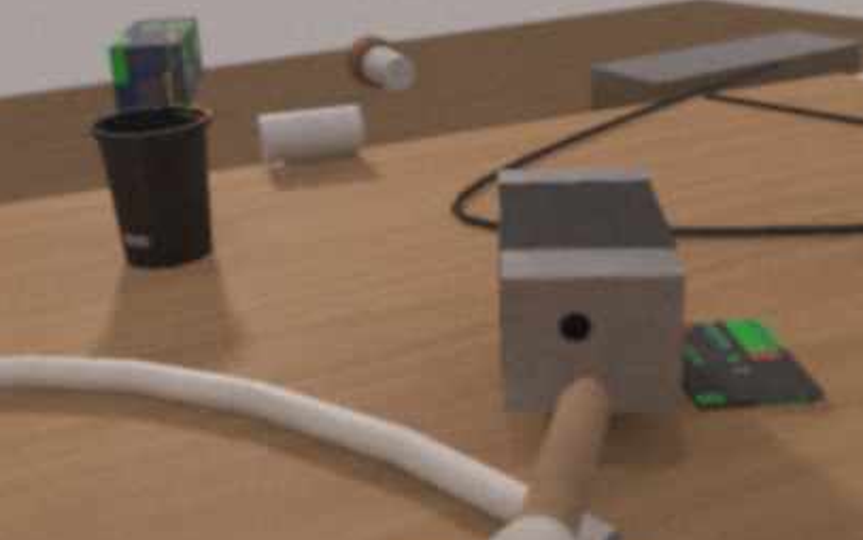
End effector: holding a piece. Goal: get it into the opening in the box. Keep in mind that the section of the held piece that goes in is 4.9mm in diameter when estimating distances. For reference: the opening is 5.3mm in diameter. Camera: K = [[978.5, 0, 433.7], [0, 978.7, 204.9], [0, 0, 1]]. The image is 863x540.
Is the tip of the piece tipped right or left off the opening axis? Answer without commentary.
right
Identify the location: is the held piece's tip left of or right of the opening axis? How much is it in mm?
0.8 mm right
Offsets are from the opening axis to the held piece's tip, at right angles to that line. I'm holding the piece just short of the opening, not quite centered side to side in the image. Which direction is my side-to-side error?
Rightward.
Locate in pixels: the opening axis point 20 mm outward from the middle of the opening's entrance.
(584, 391)
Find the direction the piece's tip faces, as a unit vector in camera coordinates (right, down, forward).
[0.30, -0.35, 0.89]
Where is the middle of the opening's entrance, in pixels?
(575, 327)
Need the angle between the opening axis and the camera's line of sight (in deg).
27
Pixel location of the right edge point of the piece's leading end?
(601, 389)
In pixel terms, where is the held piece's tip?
(589, 389)
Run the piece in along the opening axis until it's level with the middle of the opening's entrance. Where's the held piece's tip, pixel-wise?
(580, 331)
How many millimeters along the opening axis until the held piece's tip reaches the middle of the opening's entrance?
17.9 mm
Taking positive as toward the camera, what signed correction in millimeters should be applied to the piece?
+0.9 mm
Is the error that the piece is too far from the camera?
Yes
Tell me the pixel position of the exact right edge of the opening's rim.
(592, 325)
